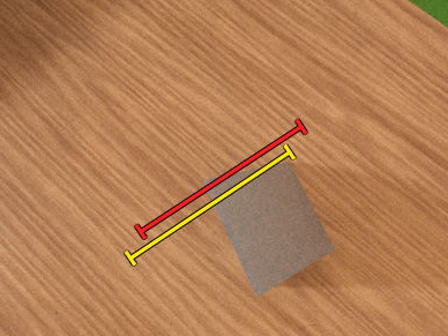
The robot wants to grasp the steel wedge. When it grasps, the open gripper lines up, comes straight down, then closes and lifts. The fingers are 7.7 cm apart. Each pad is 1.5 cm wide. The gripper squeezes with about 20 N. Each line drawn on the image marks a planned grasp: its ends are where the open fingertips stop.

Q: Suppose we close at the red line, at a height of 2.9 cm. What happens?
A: It swings in the fingers, since they grip too far from its center of mass.
